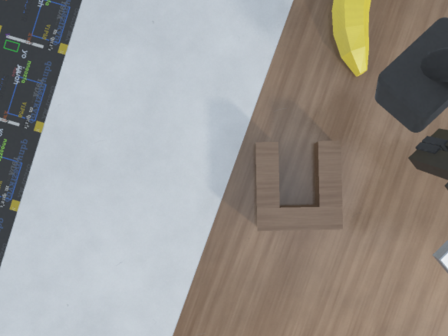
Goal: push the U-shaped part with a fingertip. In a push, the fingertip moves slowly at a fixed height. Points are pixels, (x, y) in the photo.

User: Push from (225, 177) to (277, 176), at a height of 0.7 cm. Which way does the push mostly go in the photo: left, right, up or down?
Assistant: right

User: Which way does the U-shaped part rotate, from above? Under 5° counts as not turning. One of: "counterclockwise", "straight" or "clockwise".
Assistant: clockwise
